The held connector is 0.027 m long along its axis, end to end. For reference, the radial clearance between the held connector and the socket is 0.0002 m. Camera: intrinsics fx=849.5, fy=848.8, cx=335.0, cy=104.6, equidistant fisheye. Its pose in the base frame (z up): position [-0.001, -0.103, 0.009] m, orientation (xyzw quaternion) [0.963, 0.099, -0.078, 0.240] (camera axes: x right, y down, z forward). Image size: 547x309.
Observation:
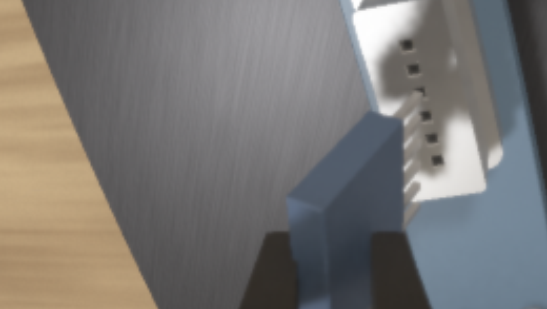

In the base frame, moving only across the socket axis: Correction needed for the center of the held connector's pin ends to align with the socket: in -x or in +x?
-x
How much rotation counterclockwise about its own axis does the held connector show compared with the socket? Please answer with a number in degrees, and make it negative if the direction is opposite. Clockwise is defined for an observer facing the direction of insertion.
-16
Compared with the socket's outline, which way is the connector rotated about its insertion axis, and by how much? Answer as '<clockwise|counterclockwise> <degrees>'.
clockwise 16
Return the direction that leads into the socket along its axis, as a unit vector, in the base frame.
[0.00, 0.00, -1.00]
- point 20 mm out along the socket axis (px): [403, 185]
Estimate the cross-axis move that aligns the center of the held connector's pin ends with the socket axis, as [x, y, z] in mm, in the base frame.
[-0.8, 3.9, 0.0]
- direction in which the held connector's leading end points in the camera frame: [0.50, -0.48, 0.72]
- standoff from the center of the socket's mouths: 5.8 mm
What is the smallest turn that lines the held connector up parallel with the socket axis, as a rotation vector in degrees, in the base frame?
[-9, 17, 0]
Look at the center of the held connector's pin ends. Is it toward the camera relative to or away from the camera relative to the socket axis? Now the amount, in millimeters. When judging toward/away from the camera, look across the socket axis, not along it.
3.9 mm away
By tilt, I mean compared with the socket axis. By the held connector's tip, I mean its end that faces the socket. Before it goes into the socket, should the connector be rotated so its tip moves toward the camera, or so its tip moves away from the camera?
It should be rotated so its tip moves away from the camera.
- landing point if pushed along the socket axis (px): [422, 131]
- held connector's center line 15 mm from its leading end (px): [362, 219]
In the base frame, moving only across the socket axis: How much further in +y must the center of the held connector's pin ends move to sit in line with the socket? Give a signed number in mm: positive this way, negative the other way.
3.9
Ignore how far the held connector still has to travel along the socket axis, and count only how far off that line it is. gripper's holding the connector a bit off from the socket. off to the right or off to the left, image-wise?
to the right
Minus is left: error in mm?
0.8 mm
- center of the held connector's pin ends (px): [417, 152]
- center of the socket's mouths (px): [422, 105]
